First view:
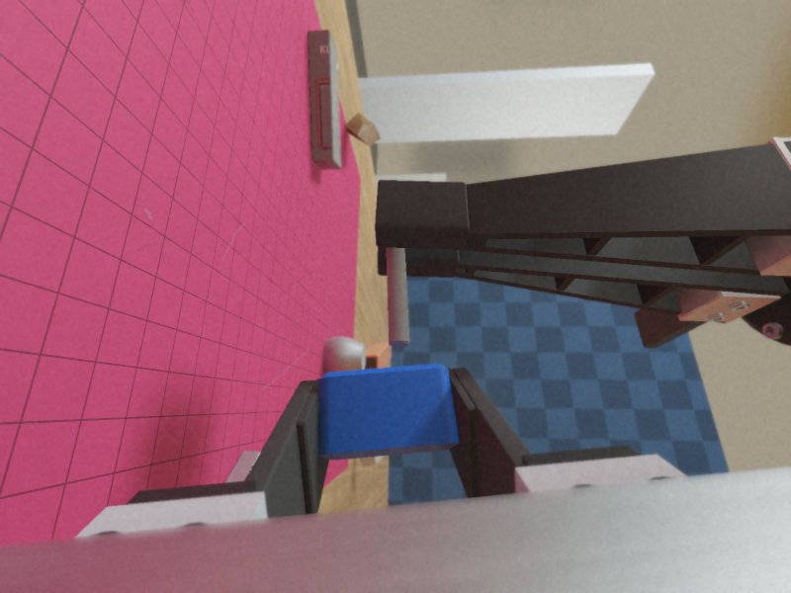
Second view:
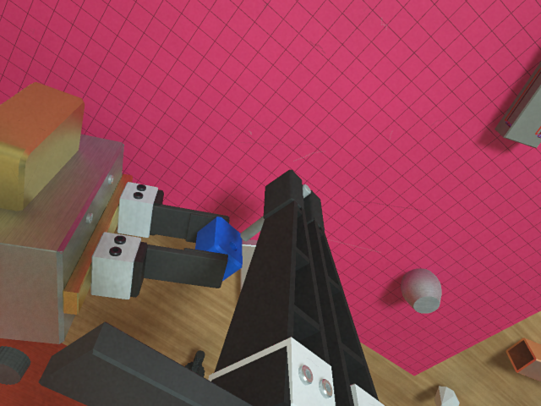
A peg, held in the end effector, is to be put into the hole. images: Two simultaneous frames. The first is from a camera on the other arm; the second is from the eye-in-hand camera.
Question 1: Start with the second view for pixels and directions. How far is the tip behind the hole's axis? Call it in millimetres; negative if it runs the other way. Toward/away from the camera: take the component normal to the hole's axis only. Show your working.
The second view: tip at (243, 237), hole at (233, 246)
The first view: tip at (399, 345), hole at (399, 378)
Let g be the gap along the axis, d the offset away from the second view's camera, and s the offset downward in the second view
s ≈ -0.5 mm
In the second view it looks 6.7 mm out along the axis: 0.9 g + 0.44 d = 6.7
In the first view it looks 0.6 mm across the axis (right is positive): -0.88 d + 0.47 s = 0.6
Solving: g = 7.9 mm, d = -0.9 mm
=> -0.9
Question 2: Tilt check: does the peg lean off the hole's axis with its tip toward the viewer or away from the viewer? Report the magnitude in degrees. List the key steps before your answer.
Tip at (243, 237)
30 mm back along its center line: (287, 203)
If it were straight, that would be at (289, 203)
The difference has a component of 1.2 px toward the viewer
At about 0.58 px/mm, that's 1.2 / 0.58 = 2.1 mm
Its rear end leans asin(2.1 / 30) = 4° that way, so its tip points away from the viewer
=> Away, 4 deg
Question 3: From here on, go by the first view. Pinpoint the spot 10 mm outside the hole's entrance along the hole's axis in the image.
(396, 339)
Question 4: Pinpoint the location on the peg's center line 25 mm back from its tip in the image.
(395, 257)
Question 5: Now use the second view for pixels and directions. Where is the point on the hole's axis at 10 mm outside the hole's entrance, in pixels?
(247, 235)
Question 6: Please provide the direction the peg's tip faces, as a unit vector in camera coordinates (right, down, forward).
[-0.73, 0.57, 0.38]
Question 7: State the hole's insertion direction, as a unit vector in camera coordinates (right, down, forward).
[-0.76, 0.57, 0.31]
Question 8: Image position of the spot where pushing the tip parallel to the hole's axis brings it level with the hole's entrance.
(231, 245)
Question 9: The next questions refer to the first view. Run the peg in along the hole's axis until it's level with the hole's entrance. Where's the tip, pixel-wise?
(402, 377)
